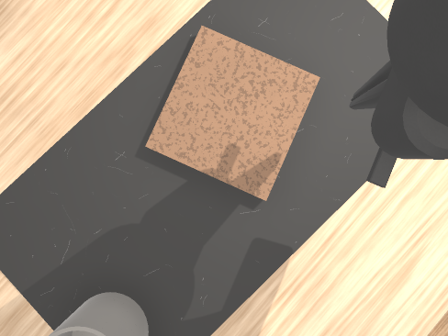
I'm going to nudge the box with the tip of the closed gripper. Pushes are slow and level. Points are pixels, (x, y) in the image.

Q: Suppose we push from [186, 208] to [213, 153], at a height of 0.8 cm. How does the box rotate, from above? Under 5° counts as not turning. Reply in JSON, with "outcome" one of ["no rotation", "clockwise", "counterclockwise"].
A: {"outcome": "no rotation"}
